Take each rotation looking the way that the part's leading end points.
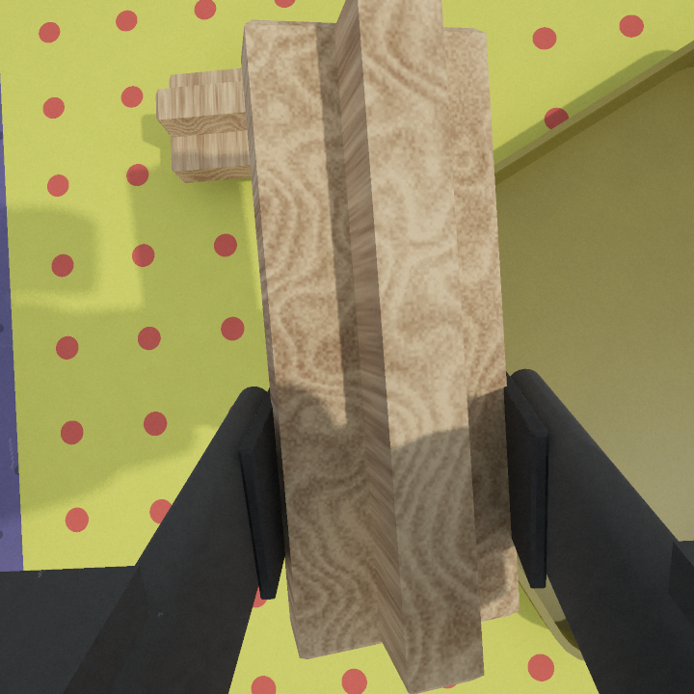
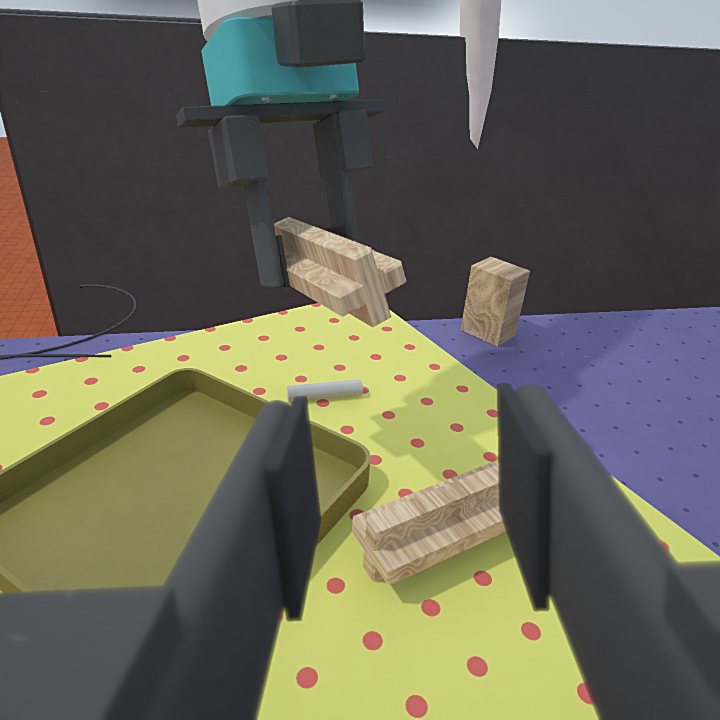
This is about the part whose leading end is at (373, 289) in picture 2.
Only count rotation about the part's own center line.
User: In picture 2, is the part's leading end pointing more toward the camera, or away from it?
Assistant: Toward
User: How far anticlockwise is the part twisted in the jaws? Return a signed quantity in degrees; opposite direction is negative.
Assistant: -17
